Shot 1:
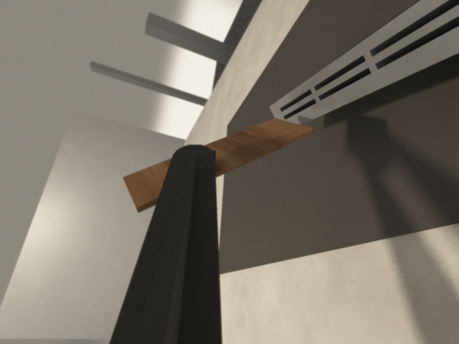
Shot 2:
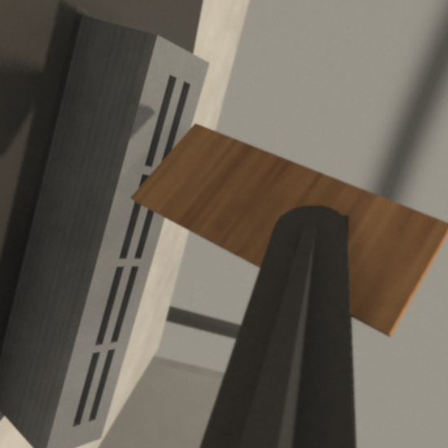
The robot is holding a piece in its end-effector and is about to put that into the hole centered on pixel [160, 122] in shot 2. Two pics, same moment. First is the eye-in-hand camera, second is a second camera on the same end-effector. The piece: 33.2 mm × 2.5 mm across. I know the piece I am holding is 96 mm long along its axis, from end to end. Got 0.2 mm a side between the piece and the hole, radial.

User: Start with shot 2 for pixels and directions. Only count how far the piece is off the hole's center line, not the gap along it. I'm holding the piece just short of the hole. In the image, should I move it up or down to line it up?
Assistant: up

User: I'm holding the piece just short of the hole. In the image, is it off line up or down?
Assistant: down

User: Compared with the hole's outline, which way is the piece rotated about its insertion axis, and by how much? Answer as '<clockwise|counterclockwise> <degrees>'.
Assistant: clockwise 28

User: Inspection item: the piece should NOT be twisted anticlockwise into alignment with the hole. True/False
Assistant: False

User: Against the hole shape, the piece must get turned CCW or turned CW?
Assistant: CCW

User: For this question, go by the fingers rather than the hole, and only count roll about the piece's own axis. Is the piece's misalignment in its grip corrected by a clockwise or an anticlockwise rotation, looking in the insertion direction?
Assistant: Clockwise

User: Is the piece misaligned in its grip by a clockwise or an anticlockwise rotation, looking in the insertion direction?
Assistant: Anticlockwise

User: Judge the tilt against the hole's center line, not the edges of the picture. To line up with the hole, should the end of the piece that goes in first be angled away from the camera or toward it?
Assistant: away

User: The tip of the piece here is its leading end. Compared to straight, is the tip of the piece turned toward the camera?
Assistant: Yes

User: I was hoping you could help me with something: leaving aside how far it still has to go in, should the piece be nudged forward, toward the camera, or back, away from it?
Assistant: back

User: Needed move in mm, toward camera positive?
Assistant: -6 mm

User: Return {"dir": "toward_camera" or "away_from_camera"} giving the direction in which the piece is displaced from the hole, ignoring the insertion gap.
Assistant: {"dir": "toward_camera"}
